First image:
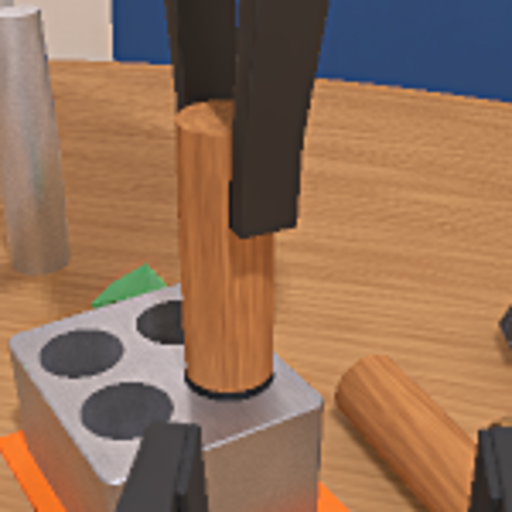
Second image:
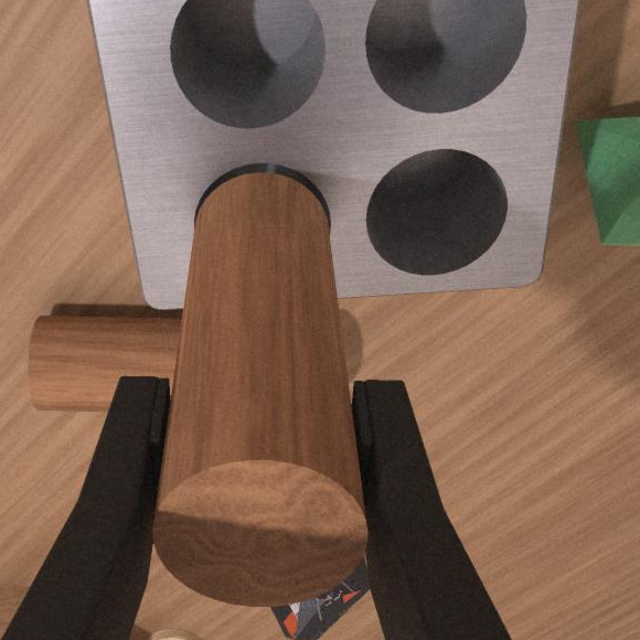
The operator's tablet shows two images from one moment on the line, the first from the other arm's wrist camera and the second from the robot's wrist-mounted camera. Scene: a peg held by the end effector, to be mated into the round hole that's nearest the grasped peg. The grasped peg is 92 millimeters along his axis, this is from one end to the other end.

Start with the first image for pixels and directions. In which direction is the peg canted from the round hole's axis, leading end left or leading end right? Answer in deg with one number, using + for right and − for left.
0.2
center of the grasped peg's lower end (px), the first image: (229, 365)
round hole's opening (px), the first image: (229, 373)
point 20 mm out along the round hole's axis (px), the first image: (228, 326)
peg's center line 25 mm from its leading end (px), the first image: (228, 304)
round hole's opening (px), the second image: (262, 227)
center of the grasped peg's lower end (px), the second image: (261, 235)
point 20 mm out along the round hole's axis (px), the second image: (261, 271)
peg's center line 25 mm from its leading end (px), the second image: (261, 292)
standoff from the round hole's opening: 3.5 mm
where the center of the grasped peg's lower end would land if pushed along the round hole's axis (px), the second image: (261, 227)
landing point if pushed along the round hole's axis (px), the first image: (229, 374)
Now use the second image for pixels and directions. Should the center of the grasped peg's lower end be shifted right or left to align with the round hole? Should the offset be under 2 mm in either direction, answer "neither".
neither
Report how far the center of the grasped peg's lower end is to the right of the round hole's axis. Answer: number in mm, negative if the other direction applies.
-0.2
